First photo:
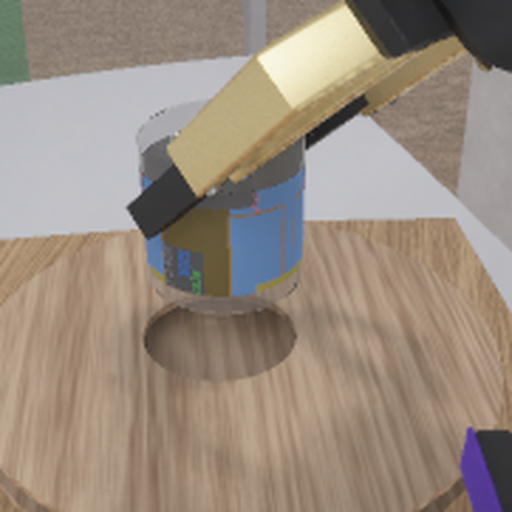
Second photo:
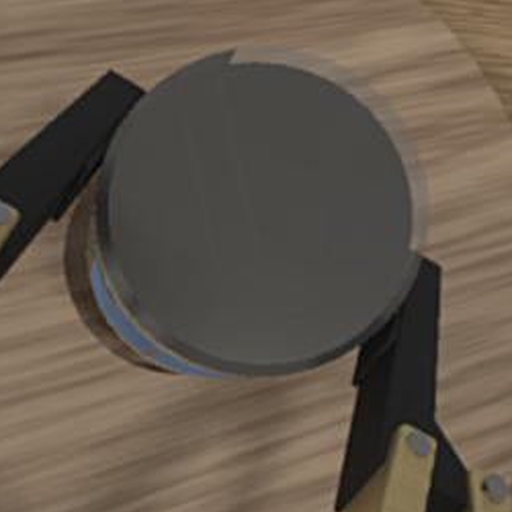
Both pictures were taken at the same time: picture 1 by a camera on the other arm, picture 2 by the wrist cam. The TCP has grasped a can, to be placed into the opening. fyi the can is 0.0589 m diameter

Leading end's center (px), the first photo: (225, 274)
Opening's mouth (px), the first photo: (219, 333)
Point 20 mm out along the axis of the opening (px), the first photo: (218, 291)
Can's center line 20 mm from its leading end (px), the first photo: (224, 229)
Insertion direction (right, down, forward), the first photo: [0.02, 0.75, 0.66]
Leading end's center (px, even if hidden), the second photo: (225, 244)
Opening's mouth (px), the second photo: (196, 247)
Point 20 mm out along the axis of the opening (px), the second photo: (207, 238)
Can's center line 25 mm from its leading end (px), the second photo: (242, 230)
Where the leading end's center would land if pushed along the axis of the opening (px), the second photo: (208, 256)
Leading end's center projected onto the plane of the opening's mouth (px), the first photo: (226, 329)
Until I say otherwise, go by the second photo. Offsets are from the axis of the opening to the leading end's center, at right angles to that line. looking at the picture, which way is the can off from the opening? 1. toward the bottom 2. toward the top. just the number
1
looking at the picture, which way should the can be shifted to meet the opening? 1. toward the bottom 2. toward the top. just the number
2
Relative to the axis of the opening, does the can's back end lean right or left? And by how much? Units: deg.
0.8° left
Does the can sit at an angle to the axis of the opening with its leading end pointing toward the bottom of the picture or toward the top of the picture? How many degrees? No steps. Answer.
0.3° down
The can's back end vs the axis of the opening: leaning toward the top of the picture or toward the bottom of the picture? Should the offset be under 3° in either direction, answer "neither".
neither
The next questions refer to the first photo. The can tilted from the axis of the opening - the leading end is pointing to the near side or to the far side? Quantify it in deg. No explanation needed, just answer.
0.7° to the far side
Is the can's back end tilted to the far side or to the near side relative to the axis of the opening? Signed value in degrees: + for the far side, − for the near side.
-0.7
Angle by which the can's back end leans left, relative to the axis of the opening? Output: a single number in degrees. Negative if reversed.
+0.5
